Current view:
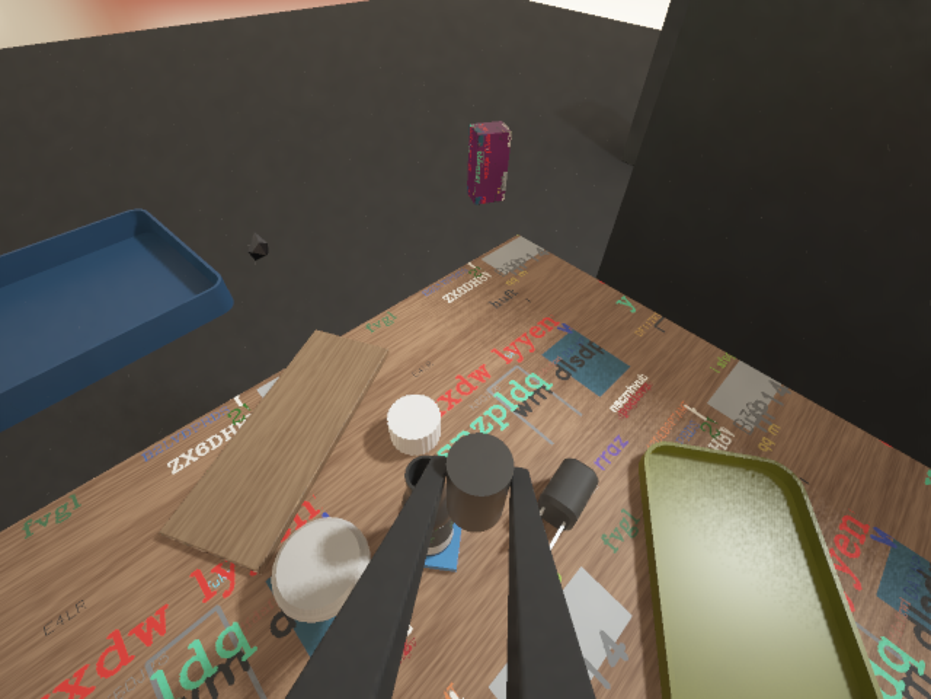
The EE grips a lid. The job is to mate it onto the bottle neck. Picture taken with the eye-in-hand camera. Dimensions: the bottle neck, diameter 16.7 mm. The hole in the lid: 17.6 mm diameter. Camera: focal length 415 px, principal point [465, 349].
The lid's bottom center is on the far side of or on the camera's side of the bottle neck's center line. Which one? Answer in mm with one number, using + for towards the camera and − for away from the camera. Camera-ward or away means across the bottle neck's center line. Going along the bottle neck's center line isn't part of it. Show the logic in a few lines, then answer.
Bottom at [475, 502], bottle neck at [425, 473]
Gap along the axis ≈ 12.4 mm
Pushed straight on, it lands at [473, 515]
Its miss has a component of 42.3 px towards the camera
Scale that way ≈ 2.49 px/mm
Offset = 42.3 / 2.49 = 17.0 mm
Answer: +17.0

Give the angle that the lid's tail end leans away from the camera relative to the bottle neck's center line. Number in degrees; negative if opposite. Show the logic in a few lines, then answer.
If it were straight, the lid would be seen about 21° from end-on
It's seen about 21° from end-on
Its tail end leans 21 - 21 = 0°
Answer: 0

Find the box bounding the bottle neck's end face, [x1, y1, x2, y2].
[404, 454, 445, 493]

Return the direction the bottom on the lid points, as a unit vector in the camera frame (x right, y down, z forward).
[-0.03, 0.66, 0.75]

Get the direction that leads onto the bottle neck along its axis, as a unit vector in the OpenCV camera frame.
[-0.03, 0.66, 0.75]

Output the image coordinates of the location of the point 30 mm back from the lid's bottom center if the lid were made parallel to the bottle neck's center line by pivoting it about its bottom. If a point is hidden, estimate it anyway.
[479, 465]

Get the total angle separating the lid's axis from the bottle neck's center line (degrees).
0°
